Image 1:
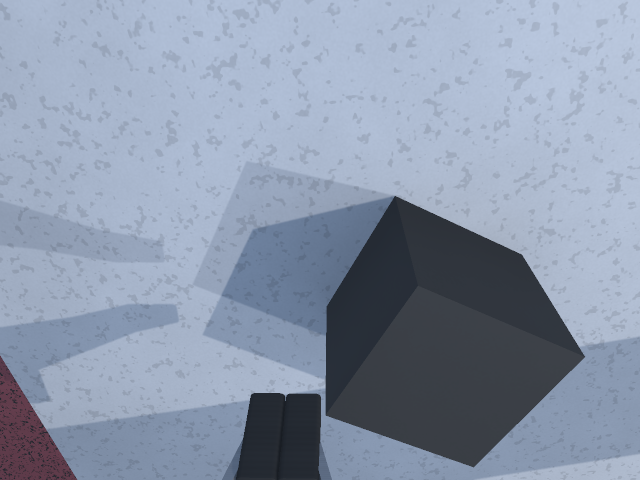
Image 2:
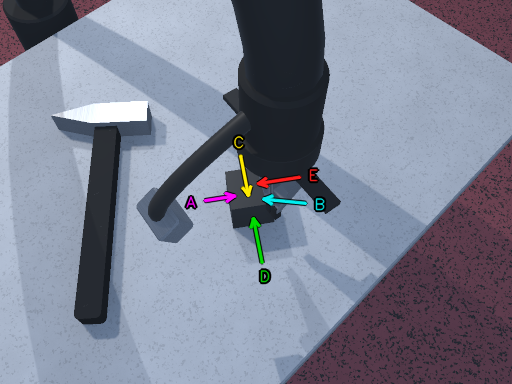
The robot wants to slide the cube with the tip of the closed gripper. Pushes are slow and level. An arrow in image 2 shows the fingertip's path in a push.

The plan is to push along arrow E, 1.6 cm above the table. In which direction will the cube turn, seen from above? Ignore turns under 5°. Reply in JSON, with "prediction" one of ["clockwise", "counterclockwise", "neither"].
{"prediction": "counterclockwise"}
